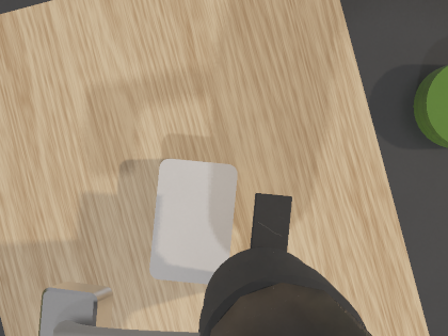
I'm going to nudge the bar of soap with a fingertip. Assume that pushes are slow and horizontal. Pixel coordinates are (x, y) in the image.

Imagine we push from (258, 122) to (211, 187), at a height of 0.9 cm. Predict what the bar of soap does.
It slides along with almost no turn.
